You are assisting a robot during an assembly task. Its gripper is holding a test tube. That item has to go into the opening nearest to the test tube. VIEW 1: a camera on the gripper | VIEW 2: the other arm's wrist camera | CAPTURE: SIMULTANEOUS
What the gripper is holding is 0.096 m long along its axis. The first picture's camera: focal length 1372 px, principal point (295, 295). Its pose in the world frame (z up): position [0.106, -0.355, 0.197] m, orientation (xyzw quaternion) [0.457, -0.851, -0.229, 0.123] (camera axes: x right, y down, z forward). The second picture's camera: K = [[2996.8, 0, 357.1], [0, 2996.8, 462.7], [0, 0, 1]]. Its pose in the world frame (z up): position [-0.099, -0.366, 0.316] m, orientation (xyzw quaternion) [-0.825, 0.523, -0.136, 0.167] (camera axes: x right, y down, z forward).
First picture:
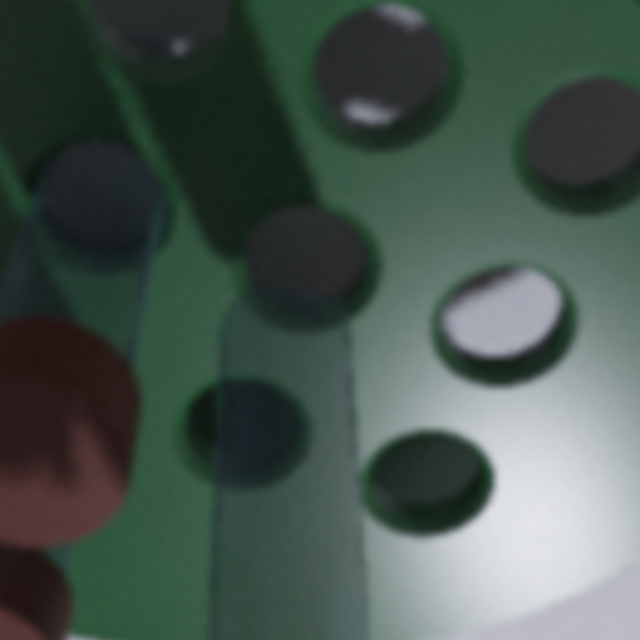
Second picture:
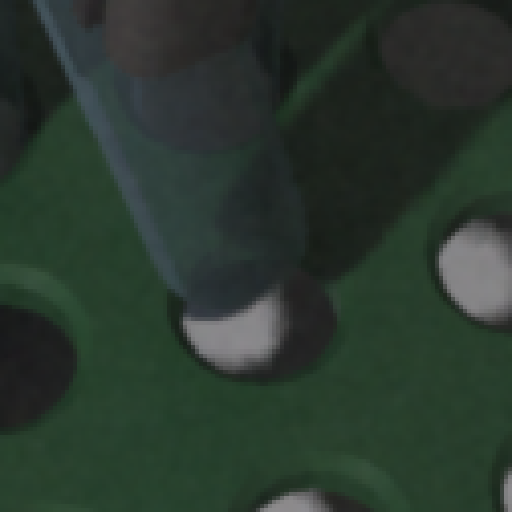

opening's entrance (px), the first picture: (306, 268)
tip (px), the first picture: (285, 327)
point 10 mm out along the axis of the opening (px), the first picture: (307, 308)
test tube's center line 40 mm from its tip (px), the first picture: (288, 596)
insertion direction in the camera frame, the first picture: [0.00, -0.50, 0.87]
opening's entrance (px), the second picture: (261, 299)
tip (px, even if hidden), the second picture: (230, 238)
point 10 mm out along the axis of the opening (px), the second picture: (263, 253)
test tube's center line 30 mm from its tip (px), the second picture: (181, 112)
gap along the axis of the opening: 11 mm
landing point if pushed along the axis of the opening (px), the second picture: (229, 289)
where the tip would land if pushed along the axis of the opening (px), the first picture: (285, 283)
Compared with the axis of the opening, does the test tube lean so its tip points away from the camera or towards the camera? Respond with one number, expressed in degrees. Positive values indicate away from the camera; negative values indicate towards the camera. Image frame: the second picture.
7
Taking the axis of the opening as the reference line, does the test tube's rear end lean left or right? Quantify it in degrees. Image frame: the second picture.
left, 9°
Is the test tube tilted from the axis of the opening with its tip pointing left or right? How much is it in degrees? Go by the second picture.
right, 9°
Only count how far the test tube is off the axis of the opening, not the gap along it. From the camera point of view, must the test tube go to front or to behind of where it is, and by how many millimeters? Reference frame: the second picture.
To front, 1 mm
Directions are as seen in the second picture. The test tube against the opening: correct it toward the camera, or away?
toward the camera
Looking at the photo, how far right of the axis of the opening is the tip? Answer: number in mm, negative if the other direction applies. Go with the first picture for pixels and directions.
-3
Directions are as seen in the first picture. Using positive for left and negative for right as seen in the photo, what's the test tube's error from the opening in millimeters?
+3 mm
